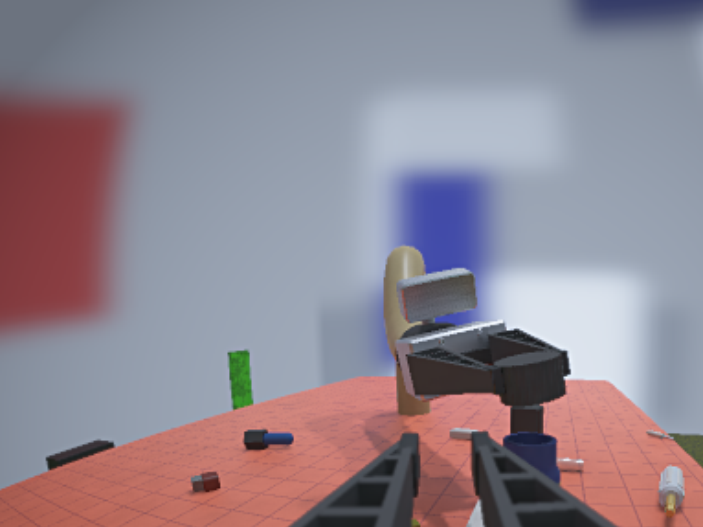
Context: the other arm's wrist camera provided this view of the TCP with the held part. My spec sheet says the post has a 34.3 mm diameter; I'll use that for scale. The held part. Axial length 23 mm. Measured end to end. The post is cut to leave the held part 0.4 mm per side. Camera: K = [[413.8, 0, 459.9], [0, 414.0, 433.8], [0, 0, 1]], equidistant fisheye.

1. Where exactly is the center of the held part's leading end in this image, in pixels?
[533, 396]
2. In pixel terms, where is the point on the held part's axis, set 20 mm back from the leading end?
[528, 363]
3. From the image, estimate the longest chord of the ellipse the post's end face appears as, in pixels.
52 px
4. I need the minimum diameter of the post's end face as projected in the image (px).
13 px
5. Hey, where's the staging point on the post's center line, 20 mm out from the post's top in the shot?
[530, 406]
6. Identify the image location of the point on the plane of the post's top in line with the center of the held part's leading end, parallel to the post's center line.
[532, 439]
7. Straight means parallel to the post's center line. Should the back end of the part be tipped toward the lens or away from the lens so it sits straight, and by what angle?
Away from the lens, 6°
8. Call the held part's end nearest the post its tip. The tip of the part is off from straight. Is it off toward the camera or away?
away
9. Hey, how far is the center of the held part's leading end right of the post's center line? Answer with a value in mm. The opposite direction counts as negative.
1.4
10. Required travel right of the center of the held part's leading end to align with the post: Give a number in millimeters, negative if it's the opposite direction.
-1.4
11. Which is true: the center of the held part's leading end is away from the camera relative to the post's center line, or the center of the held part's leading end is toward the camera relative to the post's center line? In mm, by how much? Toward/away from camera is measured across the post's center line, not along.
Unclear from this view: probably between 12.0 mm toward and 8.0 mm away. A closer look or another angle would help.
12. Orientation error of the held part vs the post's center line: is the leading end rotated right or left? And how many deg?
right, 10°
